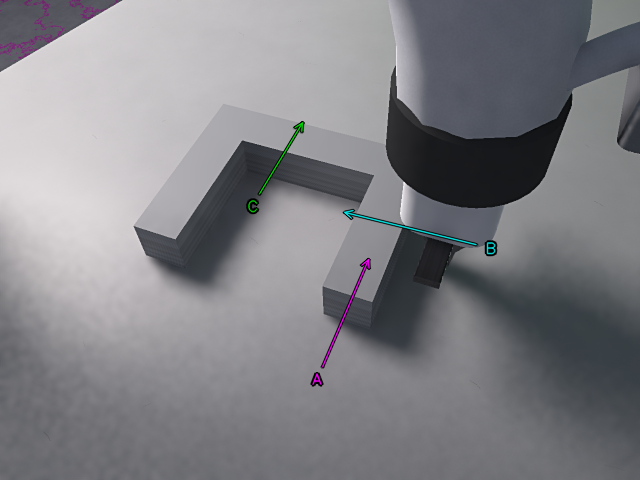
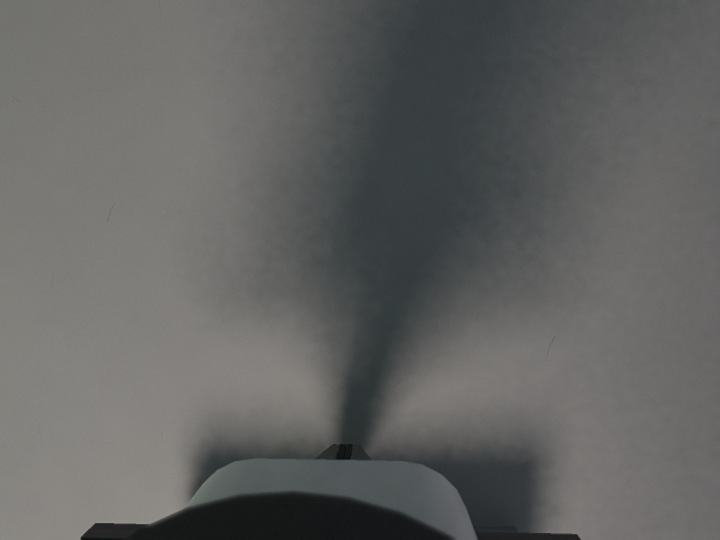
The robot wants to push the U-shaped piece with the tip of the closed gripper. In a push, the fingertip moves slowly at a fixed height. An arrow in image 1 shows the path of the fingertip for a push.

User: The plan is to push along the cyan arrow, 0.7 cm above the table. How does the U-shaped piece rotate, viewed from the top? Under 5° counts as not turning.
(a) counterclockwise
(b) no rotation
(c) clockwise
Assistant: b
